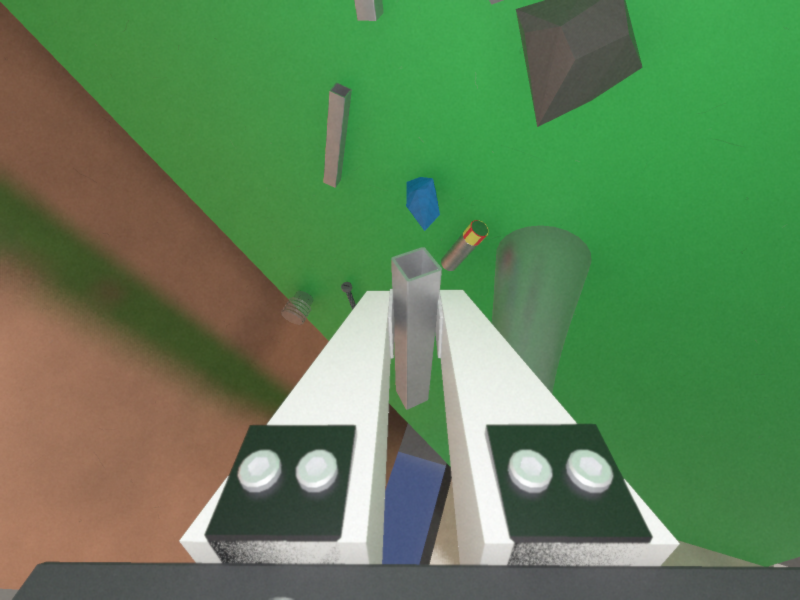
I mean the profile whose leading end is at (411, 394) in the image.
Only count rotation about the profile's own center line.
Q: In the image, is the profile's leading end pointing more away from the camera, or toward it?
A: Away
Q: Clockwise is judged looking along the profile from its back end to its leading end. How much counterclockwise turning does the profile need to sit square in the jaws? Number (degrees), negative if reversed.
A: -26
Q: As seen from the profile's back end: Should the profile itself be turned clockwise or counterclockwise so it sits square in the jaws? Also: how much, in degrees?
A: Clockwise, 26°
